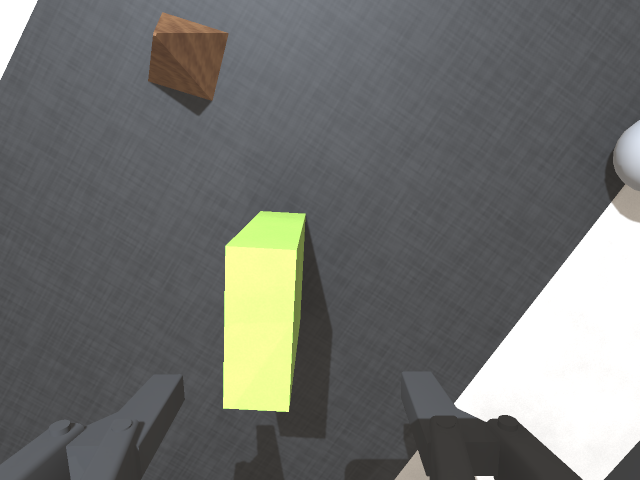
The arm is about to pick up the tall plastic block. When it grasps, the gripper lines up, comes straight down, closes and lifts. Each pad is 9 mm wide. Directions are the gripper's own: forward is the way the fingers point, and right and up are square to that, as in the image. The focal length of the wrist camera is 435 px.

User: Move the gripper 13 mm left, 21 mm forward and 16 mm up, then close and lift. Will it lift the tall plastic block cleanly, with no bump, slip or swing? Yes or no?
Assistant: No
